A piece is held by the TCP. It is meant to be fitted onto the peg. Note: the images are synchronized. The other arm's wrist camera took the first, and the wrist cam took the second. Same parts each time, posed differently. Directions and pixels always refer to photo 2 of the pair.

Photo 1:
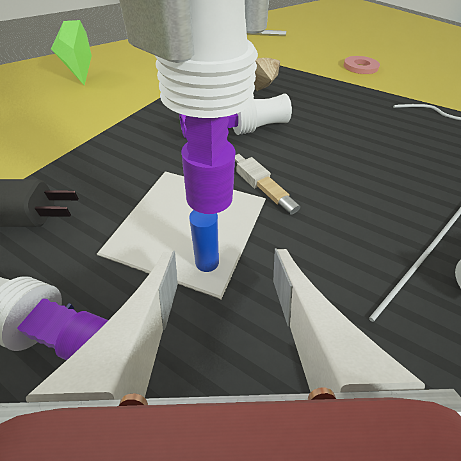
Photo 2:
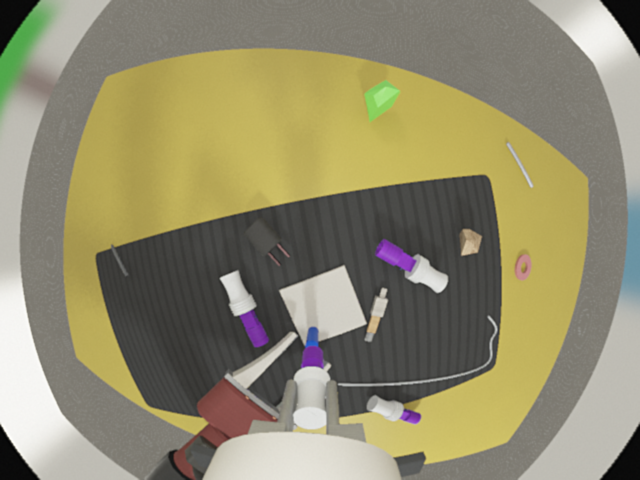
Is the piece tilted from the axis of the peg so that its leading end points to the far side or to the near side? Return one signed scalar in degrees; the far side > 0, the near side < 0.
0
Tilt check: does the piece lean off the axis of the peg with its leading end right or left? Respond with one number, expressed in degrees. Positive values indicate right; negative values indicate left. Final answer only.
-1
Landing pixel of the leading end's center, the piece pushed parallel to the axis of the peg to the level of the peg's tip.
[313, 348]
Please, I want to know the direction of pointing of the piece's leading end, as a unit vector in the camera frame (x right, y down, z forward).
[-0.01, -0.05, 1.00]

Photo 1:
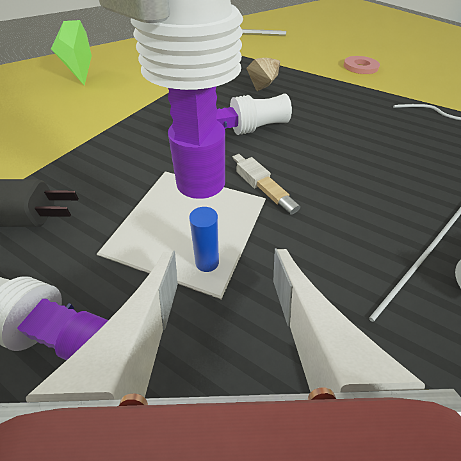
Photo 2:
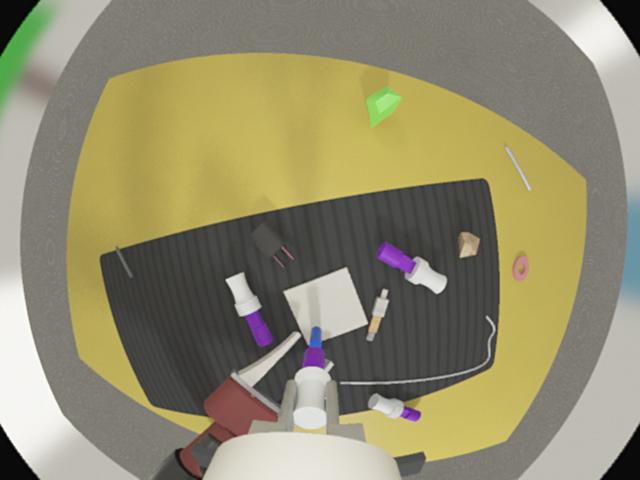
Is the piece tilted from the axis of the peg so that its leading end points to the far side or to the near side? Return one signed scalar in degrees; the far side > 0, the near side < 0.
0
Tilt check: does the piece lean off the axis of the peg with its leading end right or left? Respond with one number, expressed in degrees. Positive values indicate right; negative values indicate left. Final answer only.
0
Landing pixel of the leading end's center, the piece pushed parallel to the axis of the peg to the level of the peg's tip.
[315, 345]
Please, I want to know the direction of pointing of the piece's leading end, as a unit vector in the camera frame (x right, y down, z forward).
[0.01, -0.04, 1.00]

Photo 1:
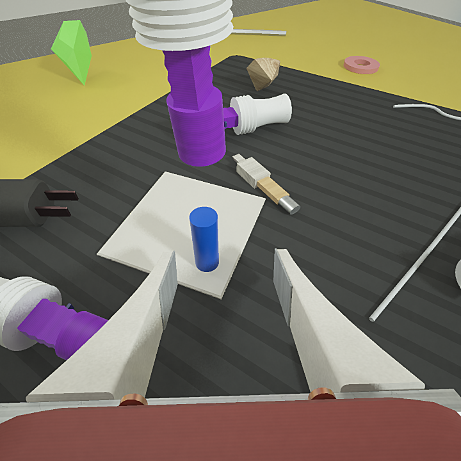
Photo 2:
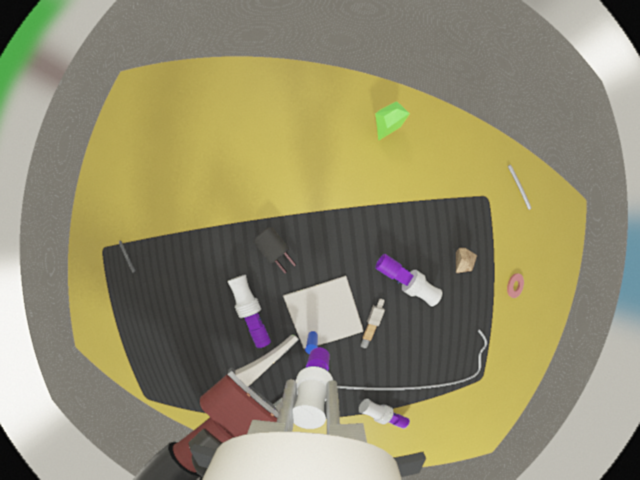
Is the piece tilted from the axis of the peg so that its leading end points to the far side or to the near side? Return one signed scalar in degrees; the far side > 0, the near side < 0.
1
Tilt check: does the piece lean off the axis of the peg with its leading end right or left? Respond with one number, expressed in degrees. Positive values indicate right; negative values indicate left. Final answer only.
4
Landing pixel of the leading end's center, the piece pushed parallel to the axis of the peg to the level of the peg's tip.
[320, 343]
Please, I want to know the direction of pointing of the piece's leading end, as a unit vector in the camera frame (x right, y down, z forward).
[0.09, -0.01, 1.00]

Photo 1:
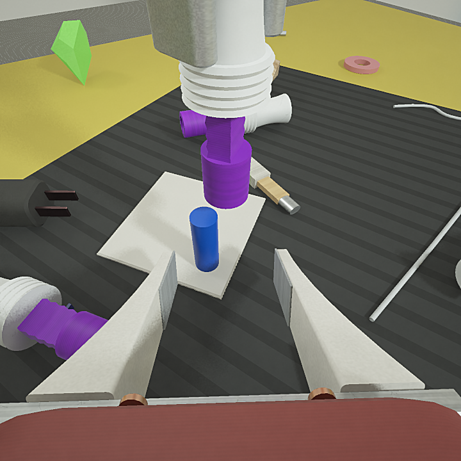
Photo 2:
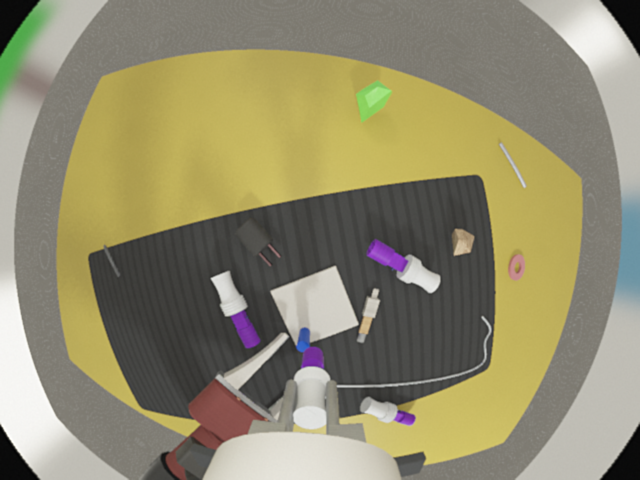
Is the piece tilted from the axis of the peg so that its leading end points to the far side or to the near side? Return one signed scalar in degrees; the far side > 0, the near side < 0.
0
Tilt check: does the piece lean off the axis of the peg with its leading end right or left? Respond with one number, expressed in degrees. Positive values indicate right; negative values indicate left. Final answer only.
0
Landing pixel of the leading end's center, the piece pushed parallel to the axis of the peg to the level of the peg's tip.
[313, 350]
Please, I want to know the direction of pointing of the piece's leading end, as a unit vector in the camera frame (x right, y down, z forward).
[-0.01, -0.03, 1.00]

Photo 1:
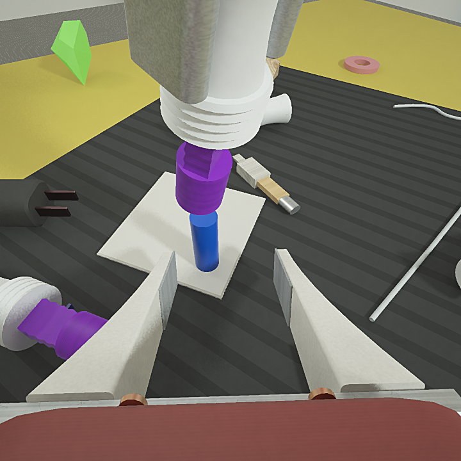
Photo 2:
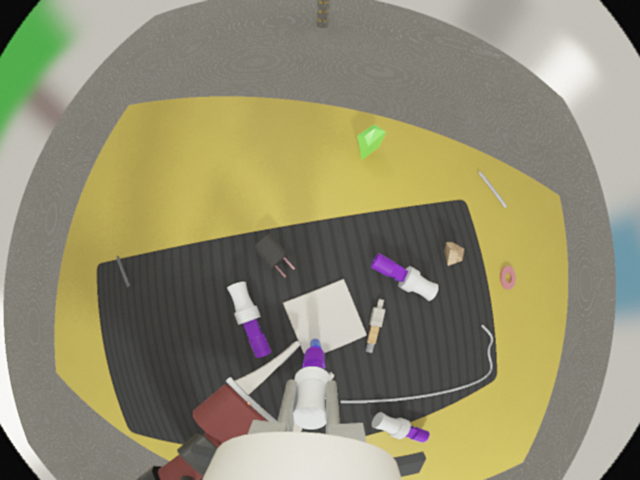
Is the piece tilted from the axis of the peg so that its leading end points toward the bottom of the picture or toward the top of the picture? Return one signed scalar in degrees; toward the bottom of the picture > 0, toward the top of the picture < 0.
-16
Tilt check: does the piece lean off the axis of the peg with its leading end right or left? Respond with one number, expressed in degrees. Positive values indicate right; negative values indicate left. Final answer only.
3
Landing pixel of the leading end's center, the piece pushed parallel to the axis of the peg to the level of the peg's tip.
[314, 351]
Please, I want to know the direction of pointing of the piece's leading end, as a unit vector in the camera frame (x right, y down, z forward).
[0.01, -0.04, 1.00]
